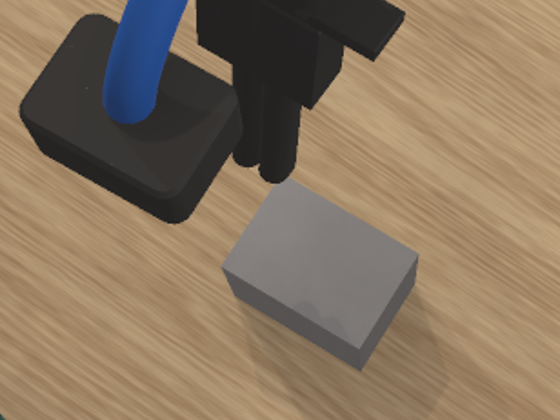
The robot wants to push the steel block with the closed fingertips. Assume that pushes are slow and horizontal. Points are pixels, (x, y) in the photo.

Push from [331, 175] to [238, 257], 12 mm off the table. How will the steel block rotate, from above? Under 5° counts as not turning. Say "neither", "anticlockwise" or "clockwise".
anticlockwise
